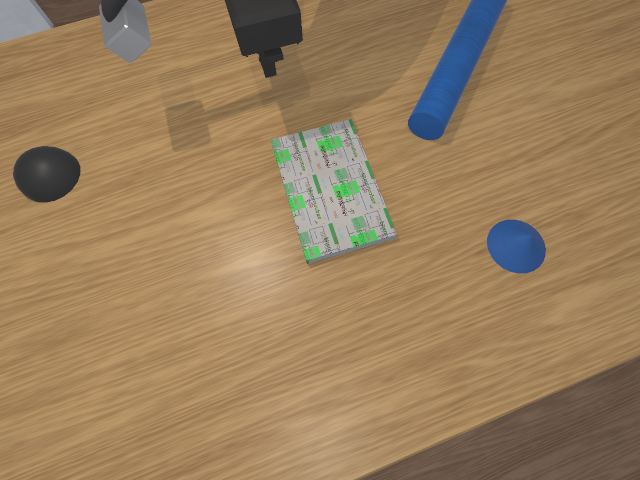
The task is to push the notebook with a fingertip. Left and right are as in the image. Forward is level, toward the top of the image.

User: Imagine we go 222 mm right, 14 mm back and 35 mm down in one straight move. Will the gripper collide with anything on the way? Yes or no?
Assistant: Yes
